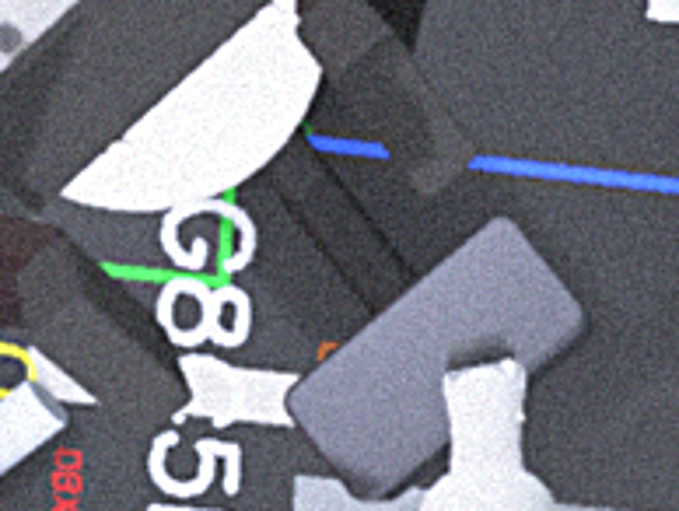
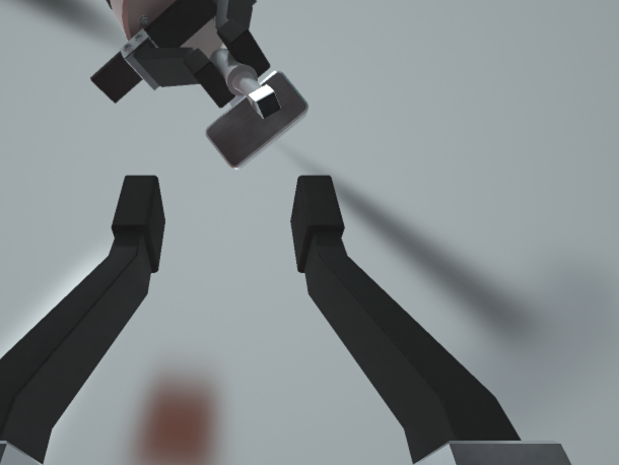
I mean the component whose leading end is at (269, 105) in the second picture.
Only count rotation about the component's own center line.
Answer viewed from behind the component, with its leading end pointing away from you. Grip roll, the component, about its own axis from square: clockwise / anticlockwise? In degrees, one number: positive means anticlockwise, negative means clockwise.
11
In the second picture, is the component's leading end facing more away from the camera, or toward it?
toward
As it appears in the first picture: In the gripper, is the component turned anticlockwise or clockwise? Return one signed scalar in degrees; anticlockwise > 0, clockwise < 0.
11
